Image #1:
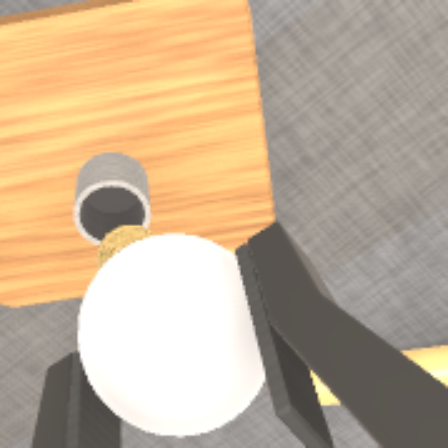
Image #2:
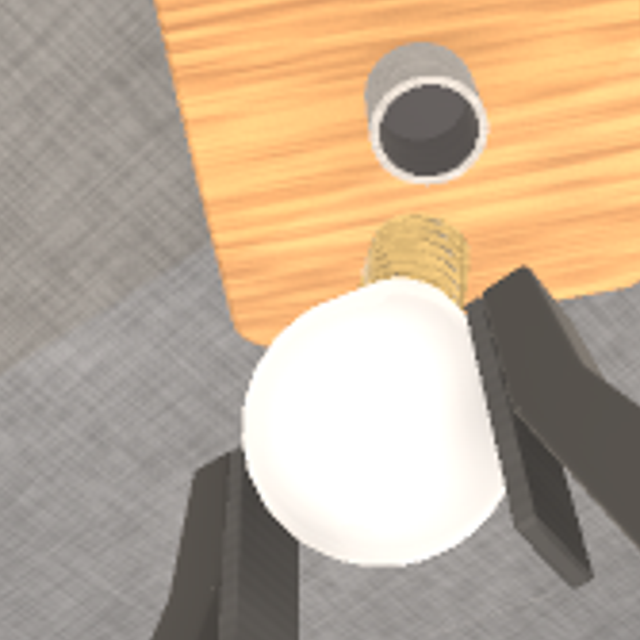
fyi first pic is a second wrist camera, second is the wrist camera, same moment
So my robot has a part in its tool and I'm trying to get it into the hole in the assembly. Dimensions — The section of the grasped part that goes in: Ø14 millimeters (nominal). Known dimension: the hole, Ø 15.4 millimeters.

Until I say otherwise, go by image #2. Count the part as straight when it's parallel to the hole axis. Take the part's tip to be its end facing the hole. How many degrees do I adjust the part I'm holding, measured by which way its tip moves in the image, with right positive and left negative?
-15°
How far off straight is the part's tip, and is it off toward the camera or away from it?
7°, toward the camera
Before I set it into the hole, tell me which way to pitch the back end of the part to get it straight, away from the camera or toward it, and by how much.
Toward the camera by 7°
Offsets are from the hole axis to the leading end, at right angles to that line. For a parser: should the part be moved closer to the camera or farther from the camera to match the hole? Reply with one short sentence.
It should be moved closer to the camera.
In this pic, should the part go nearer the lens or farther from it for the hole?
Nearer
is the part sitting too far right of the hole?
no
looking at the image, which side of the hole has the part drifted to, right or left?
left
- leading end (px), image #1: (129, 255)
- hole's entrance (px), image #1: (112, 214)
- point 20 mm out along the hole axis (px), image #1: (111, 262)
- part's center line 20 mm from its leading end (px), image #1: (155, 298)
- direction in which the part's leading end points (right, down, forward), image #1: [-0.22, -0.23, 0.95]
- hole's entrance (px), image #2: (429, 131)
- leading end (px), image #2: (420, 250)
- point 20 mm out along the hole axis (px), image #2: (444, 190)
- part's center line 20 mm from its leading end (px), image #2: (398, 353)
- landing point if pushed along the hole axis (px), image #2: (404, 166)
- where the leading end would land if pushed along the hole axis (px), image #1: (127, 192)
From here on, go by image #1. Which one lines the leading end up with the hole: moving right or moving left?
left
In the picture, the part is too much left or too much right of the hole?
Too much right
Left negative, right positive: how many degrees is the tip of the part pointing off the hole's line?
-13°
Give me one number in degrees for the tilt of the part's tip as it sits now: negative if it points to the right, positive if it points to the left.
+13°
